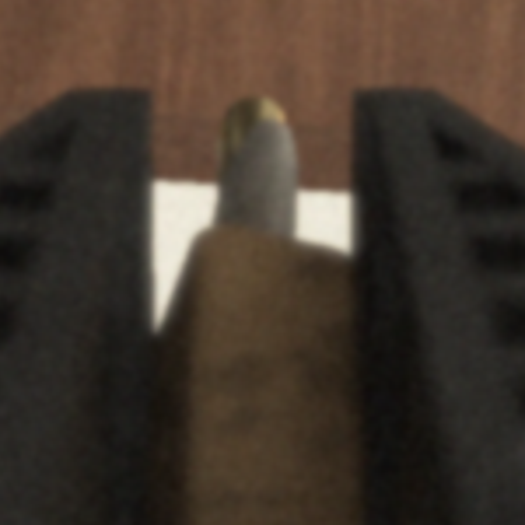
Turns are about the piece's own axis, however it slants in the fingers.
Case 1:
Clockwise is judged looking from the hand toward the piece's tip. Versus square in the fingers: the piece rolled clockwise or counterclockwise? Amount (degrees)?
16 deg clockwise
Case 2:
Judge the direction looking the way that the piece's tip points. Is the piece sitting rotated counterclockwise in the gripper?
No
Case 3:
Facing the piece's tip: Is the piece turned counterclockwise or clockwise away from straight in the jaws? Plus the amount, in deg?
16 deg counterclockwise
